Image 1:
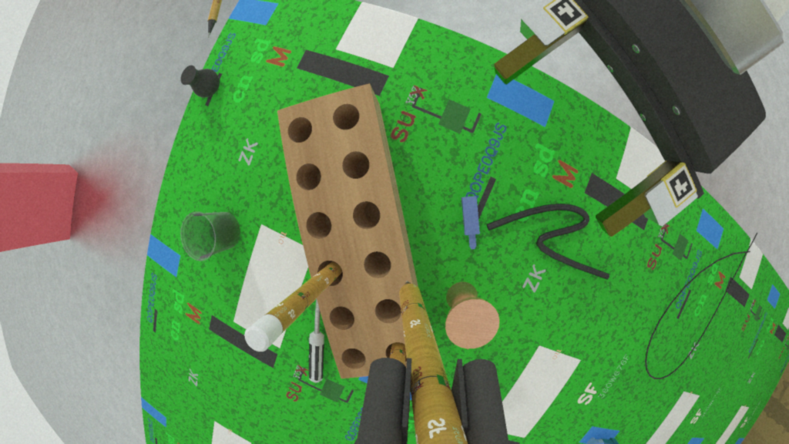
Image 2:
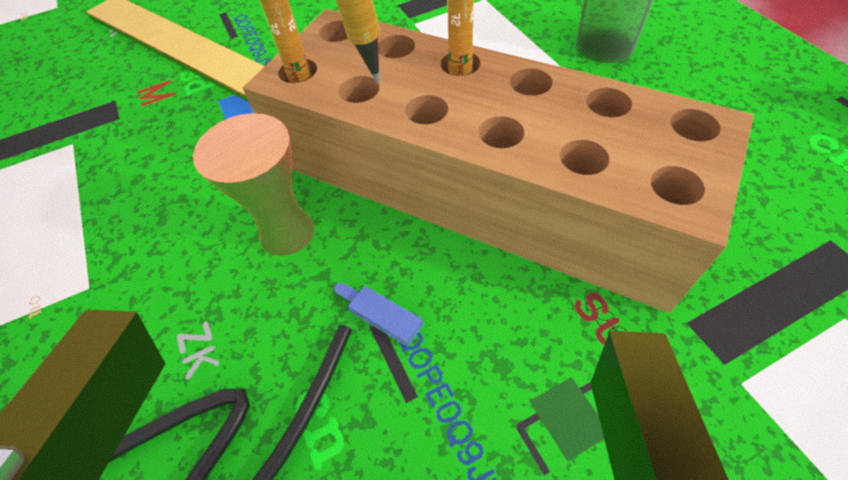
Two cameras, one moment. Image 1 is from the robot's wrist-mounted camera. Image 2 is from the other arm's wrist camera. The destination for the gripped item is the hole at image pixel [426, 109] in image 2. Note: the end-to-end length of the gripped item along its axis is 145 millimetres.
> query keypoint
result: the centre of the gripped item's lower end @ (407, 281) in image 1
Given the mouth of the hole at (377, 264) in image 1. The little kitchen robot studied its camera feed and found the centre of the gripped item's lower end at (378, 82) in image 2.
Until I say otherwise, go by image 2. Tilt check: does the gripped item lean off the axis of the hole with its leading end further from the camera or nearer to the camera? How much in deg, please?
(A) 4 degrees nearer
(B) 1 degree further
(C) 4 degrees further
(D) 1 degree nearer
C
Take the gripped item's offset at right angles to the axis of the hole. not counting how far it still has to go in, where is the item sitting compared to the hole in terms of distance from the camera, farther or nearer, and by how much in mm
nearer, 11.5 mm
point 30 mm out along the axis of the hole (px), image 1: (370, 277)
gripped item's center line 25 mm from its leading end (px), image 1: (410, 296)
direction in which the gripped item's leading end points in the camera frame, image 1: [-0.02, -0.11, 0.99]
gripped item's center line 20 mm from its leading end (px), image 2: (363, 33)
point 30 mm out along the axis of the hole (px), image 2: (421, 43)
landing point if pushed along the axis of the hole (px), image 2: (387, 134)
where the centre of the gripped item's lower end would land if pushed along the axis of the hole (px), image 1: (408, 271)
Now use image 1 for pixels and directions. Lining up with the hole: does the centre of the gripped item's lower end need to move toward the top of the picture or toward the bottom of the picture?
up
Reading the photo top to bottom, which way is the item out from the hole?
Toward the bottom
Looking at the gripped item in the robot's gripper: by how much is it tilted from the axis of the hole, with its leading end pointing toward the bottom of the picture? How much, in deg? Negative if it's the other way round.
-1
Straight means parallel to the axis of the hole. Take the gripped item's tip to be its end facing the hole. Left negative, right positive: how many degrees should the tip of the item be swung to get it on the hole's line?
6°
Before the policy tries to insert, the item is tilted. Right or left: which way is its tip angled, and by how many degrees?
Left, 6 degrees
